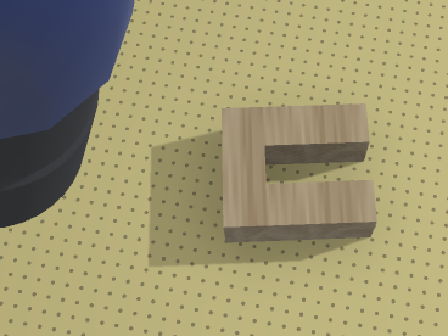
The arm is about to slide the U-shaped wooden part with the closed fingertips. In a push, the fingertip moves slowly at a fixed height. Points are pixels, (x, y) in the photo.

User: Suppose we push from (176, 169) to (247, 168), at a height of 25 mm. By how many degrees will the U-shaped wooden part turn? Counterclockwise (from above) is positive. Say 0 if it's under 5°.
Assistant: 0

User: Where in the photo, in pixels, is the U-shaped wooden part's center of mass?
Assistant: (290, 173)

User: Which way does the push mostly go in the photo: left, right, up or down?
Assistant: right
